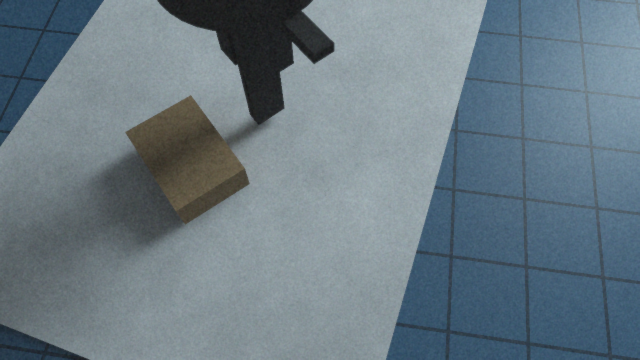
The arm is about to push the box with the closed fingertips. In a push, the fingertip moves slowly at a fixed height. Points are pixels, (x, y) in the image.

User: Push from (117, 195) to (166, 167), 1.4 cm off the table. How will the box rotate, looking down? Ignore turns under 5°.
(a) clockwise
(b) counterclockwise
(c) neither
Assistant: c
